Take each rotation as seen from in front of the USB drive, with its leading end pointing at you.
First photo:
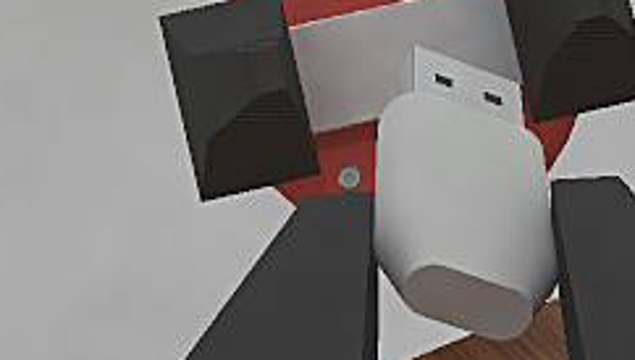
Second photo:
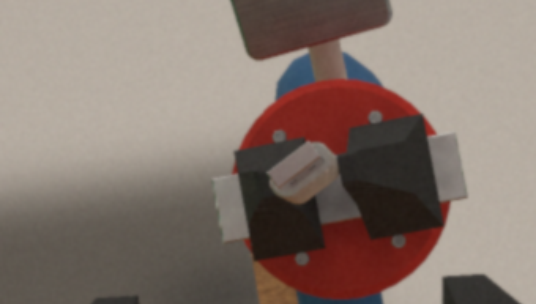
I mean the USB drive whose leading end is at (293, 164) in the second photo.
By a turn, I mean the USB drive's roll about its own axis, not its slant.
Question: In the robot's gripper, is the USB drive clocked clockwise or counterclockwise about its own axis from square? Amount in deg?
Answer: Counterclockwise, 26°
